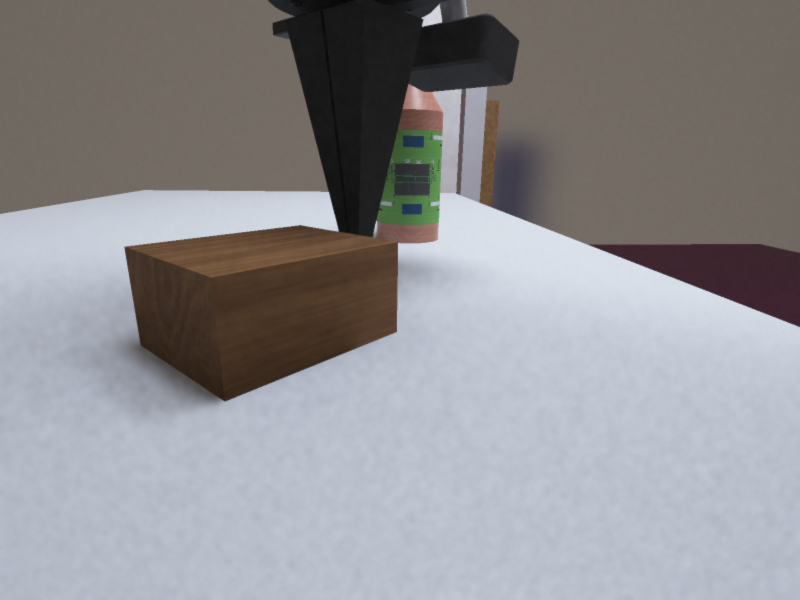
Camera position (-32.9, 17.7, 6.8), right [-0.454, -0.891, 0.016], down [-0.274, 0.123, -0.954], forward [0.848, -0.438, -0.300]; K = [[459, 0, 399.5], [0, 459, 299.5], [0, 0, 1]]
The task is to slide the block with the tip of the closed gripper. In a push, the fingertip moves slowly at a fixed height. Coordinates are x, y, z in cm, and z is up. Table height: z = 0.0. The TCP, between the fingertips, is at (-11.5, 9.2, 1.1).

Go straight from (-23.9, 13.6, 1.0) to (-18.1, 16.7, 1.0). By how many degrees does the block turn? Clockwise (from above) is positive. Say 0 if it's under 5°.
26
